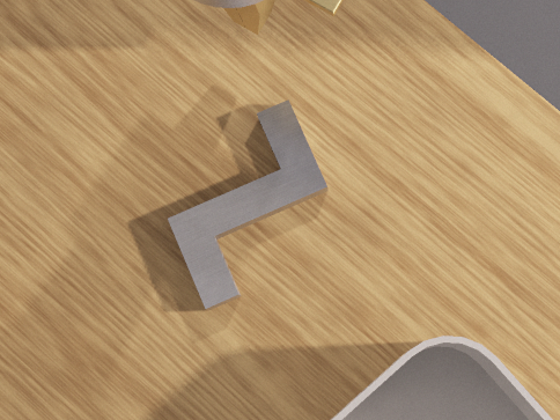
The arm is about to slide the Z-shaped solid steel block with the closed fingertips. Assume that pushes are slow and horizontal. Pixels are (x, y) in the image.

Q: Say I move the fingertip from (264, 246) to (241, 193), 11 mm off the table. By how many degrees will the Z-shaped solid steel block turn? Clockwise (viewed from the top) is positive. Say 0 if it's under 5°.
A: 0
